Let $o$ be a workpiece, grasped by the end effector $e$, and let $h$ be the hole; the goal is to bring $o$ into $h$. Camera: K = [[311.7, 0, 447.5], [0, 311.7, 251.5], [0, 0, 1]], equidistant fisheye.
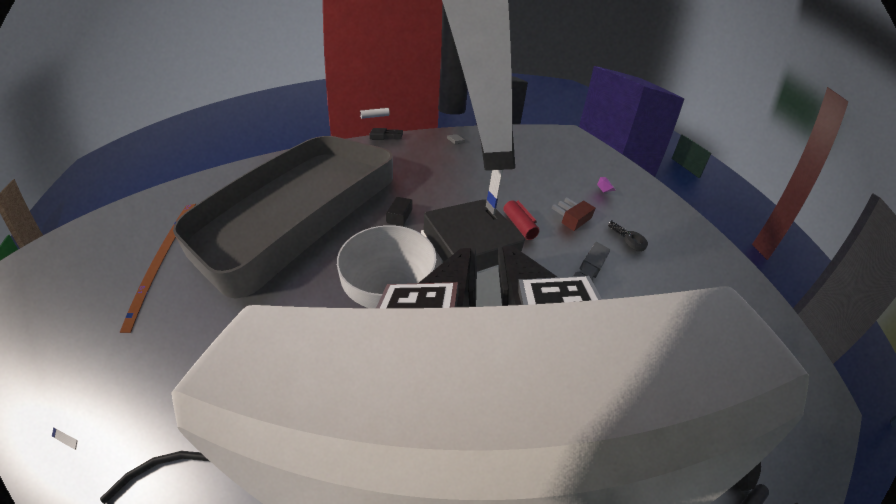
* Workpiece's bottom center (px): x=490, y=210
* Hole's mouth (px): x=490, y=214
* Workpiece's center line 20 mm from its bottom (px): x=496, y=177
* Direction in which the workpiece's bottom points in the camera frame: [-0.07, 0.73, 0.68]
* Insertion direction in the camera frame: [-0.07, 0.73, 0.68]
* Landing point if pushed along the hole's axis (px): x=488, y=217
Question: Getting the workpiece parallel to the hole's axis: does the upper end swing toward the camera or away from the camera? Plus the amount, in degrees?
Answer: 0°
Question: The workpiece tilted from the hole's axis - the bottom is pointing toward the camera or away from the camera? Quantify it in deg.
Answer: 0°
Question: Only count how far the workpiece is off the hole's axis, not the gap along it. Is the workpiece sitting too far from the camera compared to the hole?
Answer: No
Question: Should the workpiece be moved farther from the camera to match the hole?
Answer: Yes
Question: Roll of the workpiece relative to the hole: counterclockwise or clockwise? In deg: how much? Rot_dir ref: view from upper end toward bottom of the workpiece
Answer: Can't tell exactly from this view: somewhere between 27° clockwise and 1° counterclockwise. I'd look again from closer, or from another side.
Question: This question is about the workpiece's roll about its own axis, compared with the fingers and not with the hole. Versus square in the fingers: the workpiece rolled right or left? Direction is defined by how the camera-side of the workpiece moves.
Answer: Right
